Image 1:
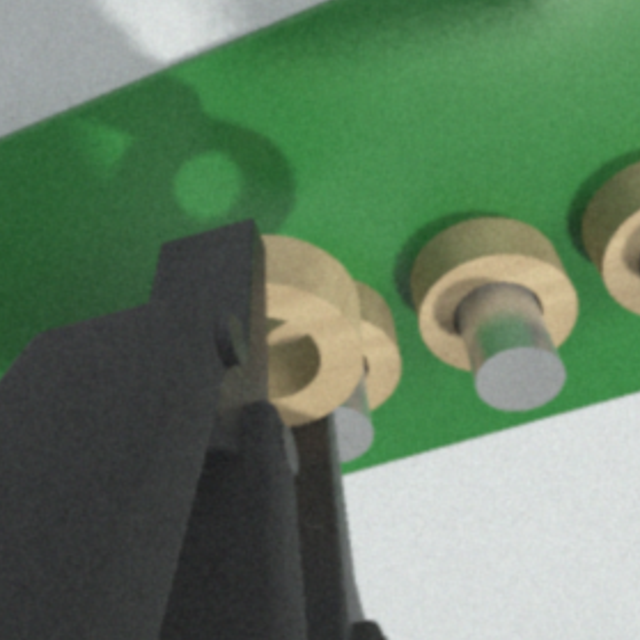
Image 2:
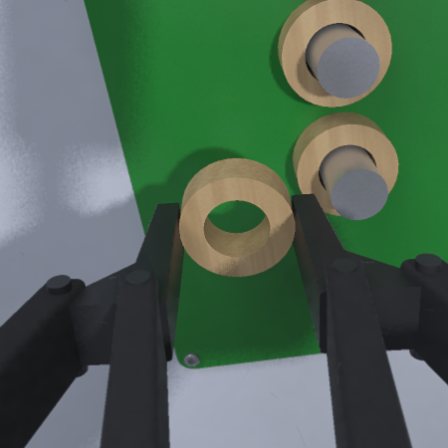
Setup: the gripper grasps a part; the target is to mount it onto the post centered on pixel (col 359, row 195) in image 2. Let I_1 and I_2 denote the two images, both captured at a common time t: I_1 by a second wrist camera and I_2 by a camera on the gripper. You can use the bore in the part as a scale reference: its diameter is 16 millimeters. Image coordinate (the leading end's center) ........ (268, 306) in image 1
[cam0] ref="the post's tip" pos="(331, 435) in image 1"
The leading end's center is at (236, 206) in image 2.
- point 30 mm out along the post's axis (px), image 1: (345, 614)
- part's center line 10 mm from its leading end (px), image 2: (236, 227)
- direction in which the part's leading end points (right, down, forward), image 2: [0.04, -0.44, 0.90]
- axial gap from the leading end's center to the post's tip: 0.07 cm
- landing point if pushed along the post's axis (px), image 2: (236, 205)
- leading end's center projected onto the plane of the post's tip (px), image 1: (268, 303)
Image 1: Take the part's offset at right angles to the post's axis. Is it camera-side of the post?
Yes.
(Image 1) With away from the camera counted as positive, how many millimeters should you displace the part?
30.0 mm
